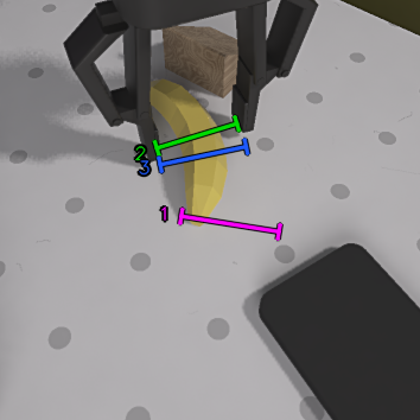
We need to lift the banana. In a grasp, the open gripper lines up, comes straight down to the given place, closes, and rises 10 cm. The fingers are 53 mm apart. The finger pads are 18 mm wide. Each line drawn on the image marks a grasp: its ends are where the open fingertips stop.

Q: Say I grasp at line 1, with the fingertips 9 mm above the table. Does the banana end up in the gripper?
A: No.
